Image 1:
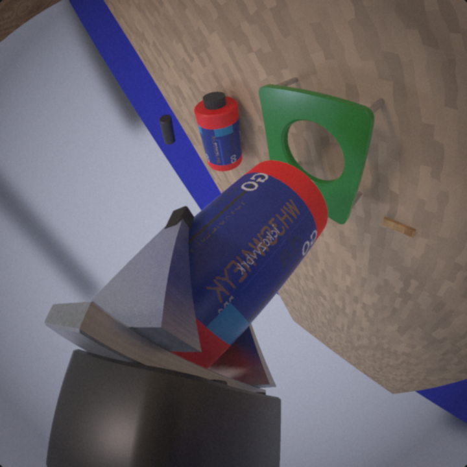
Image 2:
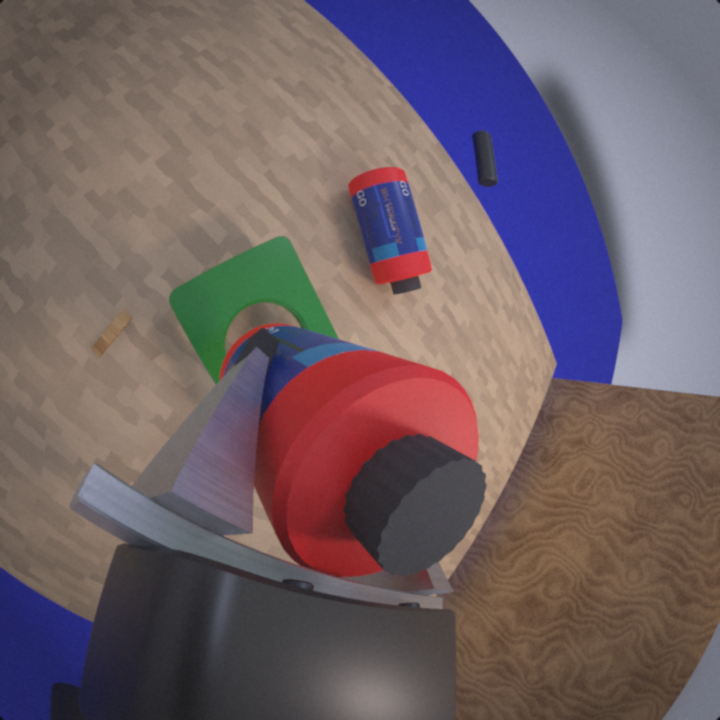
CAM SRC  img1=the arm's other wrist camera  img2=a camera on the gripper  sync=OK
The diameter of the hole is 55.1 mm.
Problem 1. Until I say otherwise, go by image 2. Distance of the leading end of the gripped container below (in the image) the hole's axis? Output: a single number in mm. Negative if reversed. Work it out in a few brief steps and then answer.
Leading end at [275, 379], hole at [268, 345]
Gap along the axis ≈ 52.6 mm
Pushed straight in, it lands at [249, 369]
Its miss has a component of 27.5 px down in the image
Scale that way ≈ 1.61 px/mm
Offset = 27.5 / 1.61 = 17.1 mm
So: 17.1

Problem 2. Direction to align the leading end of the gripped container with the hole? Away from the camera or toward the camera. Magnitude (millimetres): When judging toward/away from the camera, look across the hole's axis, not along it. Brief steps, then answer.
Image 2: leading end at [275, 379], hole at [268, 345]
Image 1: leading end at [287, 199], hole at [310, 154]
Let g be the gap along the axis, d the offset away from image 2's camera, and s the offset downward in image 2
s ≈ 17.1 mm
In image 2 it looks 4.3 mm out along the axis: 0.28 g + 0.95 d - 0.15 s = 4.3
In image 1 it looks 26.7 mm out along the axis: 0.72 g - 0.1 d - 0.69 s = 26.7
Solving: g = 52.3 mm, d = -8.2 mm
So: Away, 8.2 mm

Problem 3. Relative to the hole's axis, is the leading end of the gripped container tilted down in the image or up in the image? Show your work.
Leading end at [275, 379]
50 mm back along its center line: [315, 417]
If it were straight, that would be at [322, 398]
The difference has a component of 19.7 px down in the image
At about 3.07 px/mm, that's 19.7 / 3.07 = 6.4 mm
Its tail end leans asin(6.4 / 50) = 7° that way, so its leading end points up in the image
So: Up

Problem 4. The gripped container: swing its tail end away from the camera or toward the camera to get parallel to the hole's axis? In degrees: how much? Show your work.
Leading end at [275, 379]
50 mm back along its center line: [315, 417]
If it were straight, that would be at [322, 398]
The difference has a component of 2.7 px toward the camera
At about 2.75 px/mm, that's 2.7 / 2.75 = 1.0 mm
Its tail end leans asin(1.0 / 50) = 1° that way, so its leading end points away from the camera
So: Away, 1 degree
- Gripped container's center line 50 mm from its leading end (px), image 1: [227, 262]
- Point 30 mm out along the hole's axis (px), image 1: [287, 174]
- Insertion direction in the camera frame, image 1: [0.72, -0.65, 0.23]
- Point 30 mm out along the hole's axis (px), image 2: [284, 346]
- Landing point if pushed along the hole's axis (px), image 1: [332, 157]
